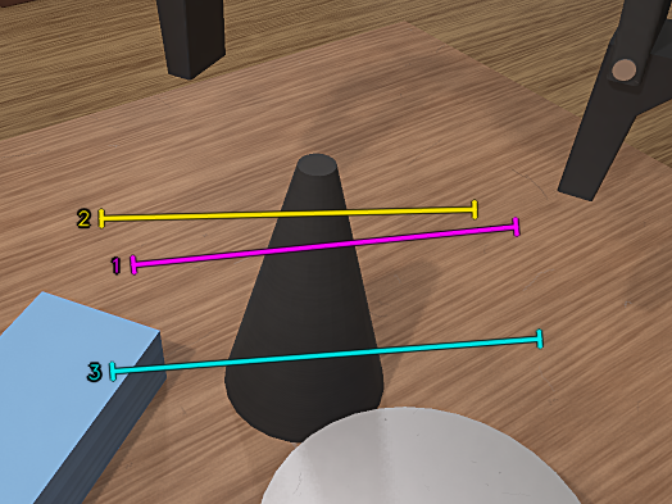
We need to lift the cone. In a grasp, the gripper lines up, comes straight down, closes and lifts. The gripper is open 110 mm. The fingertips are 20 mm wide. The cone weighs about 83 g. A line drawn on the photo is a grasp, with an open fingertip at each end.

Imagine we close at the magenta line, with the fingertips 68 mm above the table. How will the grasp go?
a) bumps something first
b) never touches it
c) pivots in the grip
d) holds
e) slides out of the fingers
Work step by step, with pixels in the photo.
Open fingertips: (133, 264) and (516, 226)
Way in: clear.
The fingers overlap it by 21 mm from their tips.
Width at the pads: 21 mm
Once gripped, the pads press on it about 15° from head-on.
Weight: about 83 g
Center of mass: (307, 324), 5 mm horizontally from the middle of where it's gripped
The pads can hold that.
Answer: d
